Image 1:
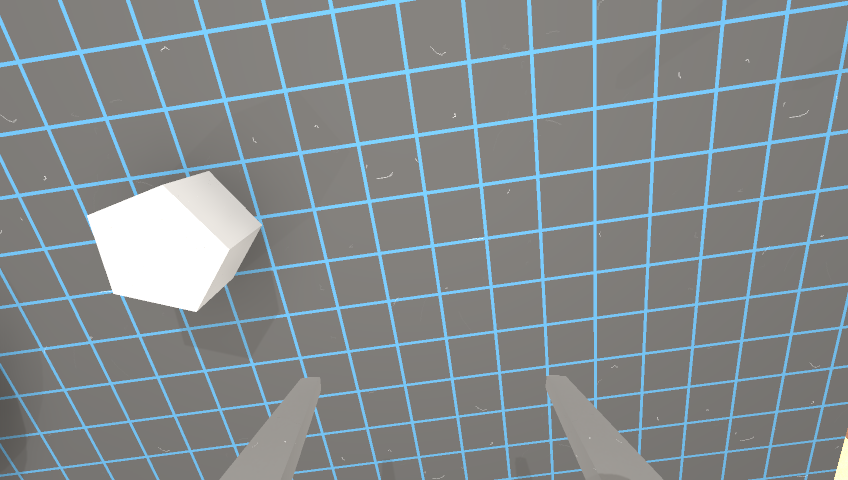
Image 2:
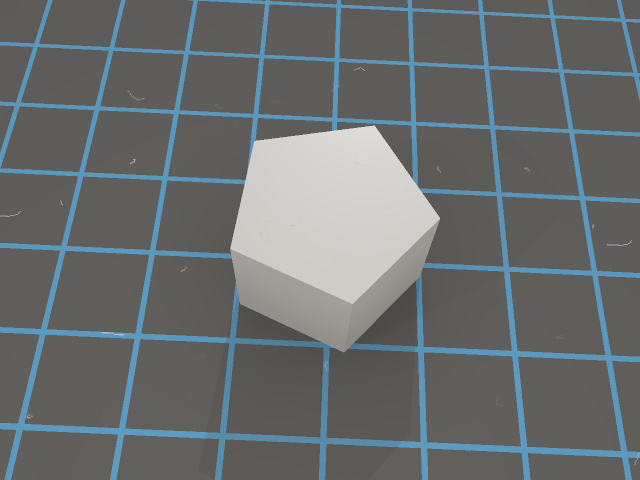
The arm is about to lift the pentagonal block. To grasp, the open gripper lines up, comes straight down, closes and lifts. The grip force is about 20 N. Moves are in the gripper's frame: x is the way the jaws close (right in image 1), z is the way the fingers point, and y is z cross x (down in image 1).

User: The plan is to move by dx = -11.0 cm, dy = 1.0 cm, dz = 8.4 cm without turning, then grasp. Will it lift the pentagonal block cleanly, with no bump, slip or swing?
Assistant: No

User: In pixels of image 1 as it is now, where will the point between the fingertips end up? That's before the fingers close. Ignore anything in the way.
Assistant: (219, 292)

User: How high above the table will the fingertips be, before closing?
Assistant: 0.6 cm
